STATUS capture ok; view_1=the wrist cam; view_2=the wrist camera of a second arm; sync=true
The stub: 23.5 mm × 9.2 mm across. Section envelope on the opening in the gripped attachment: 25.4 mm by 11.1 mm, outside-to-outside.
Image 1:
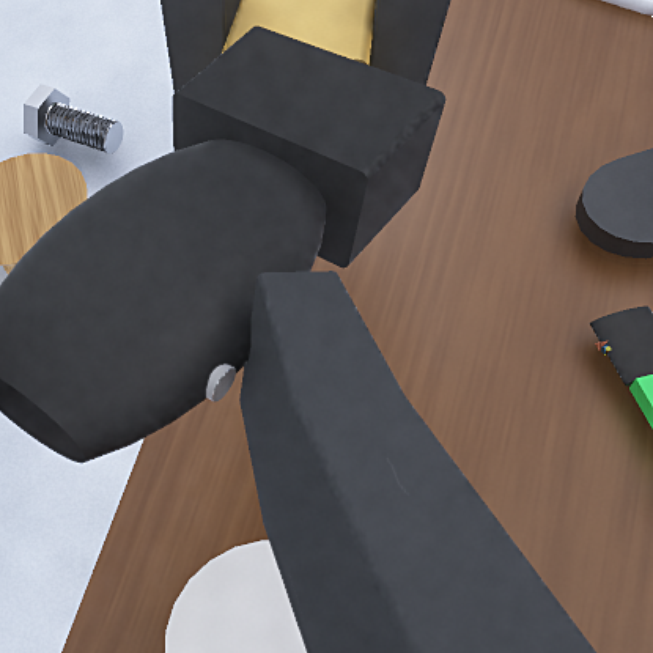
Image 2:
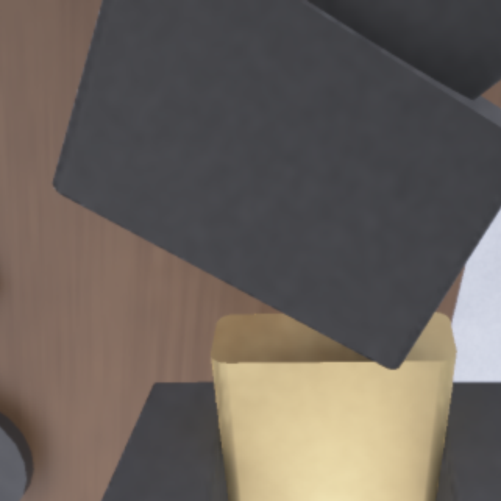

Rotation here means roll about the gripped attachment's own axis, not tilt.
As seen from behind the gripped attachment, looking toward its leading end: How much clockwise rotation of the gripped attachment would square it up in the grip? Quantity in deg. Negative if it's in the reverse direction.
6.7

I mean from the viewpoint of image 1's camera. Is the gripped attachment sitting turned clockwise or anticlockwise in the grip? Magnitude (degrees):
6.7° anticlockwise
